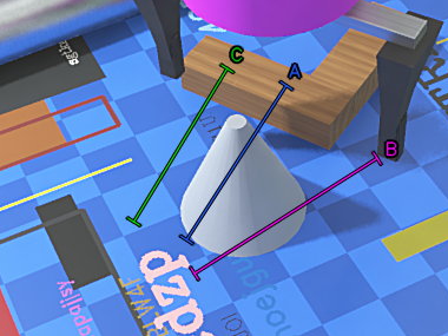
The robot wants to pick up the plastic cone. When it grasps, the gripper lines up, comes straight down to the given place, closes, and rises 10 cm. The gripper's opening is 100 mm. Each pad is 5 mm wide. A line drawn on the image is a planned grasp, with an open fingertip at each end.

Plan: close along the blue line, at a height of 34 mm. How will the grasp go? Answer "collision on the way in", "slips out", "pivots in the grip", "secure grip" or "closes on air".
secure grip
